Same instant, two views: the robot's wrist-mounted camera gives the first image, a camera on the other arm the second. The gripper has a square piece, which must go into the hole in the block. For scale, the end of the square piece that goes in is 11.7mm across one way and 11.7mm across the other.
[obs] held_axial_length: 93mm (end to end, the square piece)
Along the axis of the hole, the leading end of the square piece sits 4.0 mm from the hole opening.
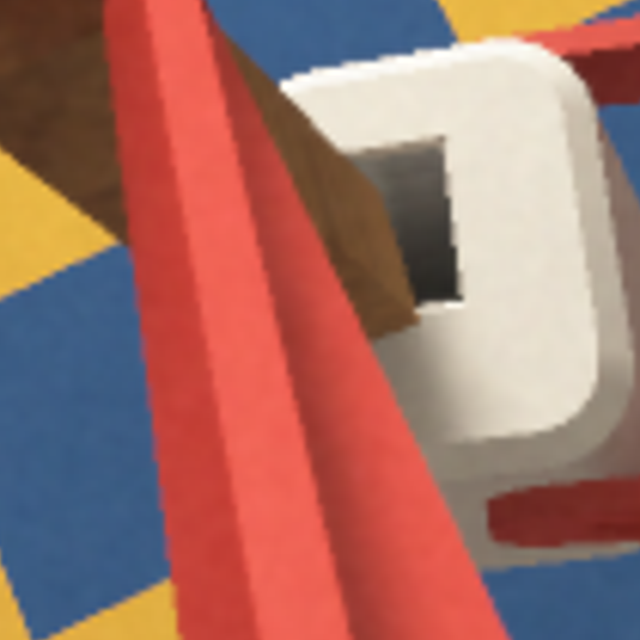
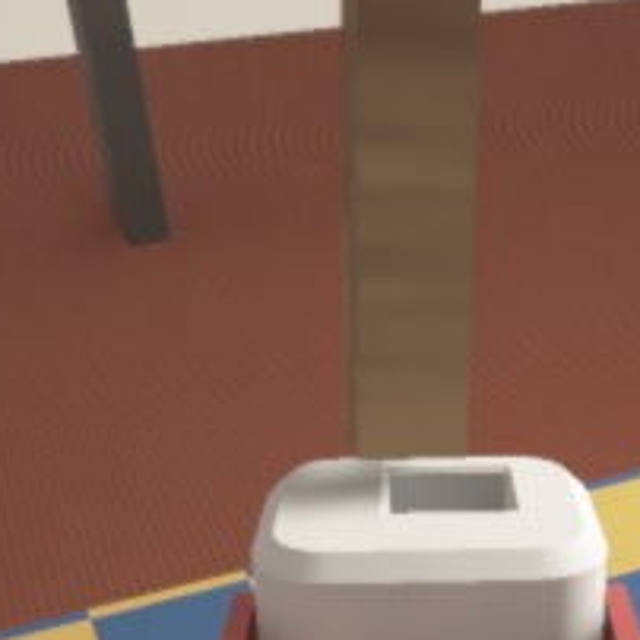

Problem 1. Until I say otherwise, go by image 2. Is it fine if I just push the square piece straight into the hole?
No. Swing the square piece's tail end 2° to the left and 5° toward the viewer, pivoting on its tip. Turn it 12° clockwise, as seen from its tail end. Move the square piece 5.0 mm to the right and 2.8 mm toward the viewer. Then guide it straight in.

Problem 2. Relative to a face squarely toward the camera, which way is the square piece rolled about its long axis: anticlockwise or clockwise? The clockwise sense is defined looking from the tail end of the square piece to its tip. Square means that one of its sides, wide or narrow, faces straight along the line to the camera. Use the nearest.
anticlockwise
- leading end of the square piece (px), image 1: (335, 281)
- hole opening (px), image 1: (373, 231)
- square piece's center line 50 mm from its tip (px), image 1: (81, 52)
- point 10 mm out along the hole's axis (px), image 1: (344, 195)
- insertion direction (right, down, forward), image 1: [0.34, 0.46, 0.82]
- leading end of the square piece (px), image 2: (402, 446)
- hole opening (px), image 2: (448, 488)
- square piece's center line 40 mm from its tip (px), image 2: (407, 57)
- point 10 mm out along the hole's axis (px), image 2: (447, 400)
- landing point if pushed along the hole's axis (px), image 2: (403, 480)
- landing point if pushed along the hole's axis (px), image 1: (347, 295)

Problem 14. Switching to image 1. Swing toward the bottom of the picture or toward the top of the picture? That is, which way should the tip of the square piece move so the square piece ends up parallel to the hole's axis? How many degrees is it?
up, 2°

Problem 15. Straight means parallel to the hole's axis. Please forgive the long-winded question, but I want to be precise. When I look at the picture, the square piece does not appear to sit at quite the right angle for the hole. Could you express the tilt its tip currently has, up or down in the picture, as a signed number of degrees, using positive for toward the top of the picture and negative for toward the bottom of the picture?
-2°
